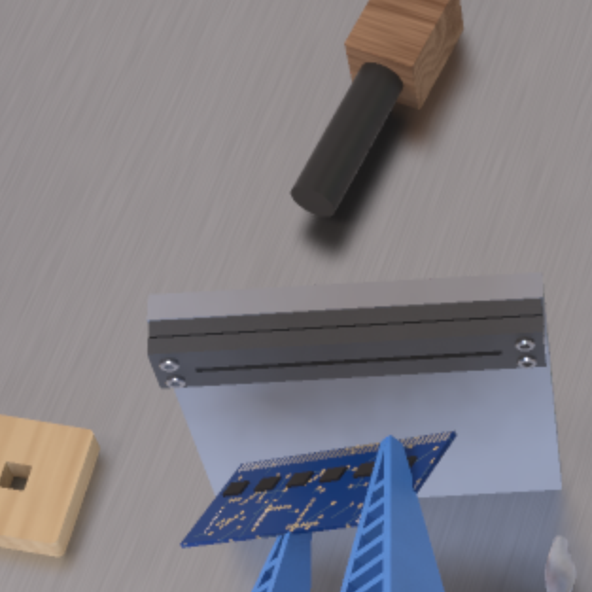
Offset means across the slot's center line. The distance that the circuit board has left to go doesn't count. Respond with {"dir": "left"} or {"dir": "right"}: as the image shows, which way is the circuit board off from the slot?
{"dir": "left"}

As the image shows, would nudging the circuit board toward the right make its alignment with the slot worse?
No

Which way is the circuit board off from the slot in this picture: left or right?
left

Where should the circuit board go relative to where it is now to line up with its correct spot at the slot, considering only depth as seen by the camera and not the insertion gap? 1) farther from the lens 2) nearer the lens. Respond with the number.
1

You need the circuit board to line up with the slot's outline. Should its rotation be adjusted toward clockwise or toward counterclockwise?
It should be adjusted toward clockwise.

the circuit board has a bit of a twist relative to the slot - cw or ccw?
ccw

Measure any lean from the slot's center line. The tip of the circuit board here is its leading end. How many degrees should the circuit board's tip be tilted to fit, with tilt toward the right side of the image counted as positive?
-29°

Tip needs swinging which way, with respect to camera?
Toward the camera.
